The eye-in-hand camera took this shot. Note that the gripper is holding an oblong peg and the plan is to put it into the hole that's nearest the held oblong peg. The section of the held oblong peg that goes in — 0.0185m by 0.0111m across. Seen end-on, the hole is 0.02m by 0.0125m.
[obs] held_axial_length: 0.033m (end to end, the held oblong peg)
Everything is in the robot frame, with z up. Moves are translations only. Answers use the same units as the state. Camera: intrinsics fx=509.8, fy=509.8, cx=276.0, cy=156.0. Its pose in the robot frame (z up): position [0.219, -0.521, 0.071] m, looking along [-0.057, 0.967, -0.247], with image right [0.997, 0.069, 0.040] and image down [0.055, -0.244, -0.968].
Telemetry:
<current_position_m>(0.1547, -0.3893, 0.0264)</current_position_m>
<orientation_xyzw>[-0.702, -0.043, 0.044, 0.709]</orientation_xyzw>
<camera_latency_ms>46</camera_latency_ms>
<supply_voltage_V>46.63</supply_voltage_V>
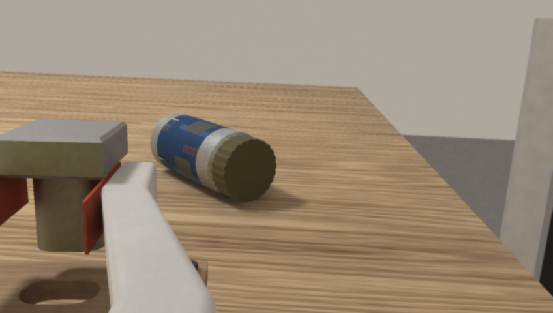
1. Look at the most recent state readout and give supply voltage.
46.63 V
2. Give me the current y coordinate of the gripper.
-0.3893 m
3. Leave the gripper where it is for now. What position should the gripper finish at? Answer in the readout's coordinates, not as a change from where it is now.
(0.1547, -0.3893, 0.0264)
